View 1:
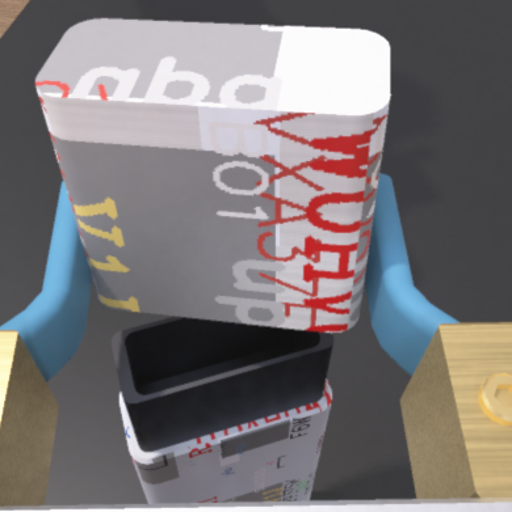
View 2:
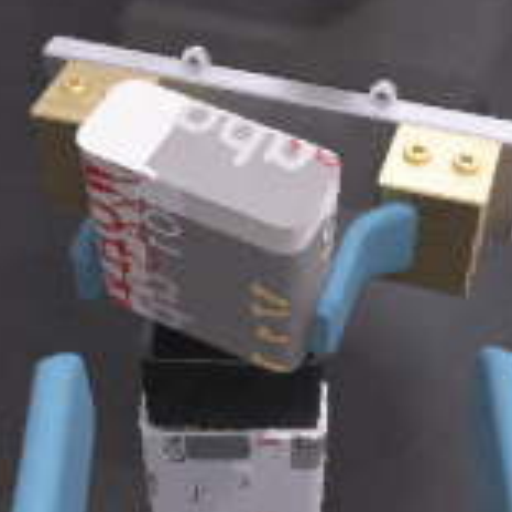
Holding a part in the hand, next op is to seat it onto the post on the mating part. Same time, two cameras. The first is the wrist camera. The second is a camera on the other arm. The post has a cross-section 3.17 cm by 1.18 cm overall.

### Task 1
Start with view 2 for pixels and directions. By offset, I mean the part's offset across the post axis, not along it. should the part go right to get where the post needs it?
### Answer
yes

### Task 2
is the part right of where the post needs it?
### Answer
no

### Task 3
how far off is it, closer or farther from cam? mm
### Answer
closer, 2.6 mm

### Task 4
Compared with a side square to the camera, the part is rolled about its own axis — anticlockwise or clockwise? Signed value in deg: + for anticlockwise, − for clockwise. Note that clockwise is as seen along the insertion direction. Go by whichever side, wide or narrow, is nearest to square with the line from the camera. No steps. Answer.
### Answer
-31

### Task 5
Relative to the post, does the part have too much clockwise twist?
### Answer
Yes.

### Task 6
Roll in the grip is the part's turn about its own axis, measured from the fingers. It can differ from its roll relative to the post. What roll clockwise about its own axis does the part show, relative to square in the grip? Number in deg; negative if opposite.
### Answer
+10

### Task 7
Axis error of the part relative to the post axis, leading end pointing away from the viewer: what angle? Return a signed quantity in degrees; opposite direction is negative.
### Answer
+6

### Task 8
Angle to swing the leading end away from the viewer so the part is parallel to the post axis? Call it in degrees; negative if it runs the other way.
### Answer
-6

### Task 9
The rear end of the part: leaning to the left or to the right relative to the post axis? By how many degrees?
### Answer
left, 1 degree
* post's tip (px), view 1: (222, 339)
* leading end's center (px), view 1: (230, 276)
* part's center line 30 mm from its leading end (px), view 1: (217, 98)
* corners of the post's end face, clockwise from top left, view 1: (109, 333), (308, 280), (337, 345), (124, 406)
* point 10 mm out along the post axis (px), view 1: (220, 303)
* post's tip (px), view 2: (232, 337)
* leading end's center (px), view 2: (216, 303)
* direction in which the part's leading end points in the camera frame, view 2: [-0.02, 0.54, 0.84]
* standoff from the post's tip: 11.6 mm
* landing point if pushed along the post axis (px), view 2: (218, 349)
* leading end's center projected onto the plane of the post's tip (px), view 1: (231, 319)
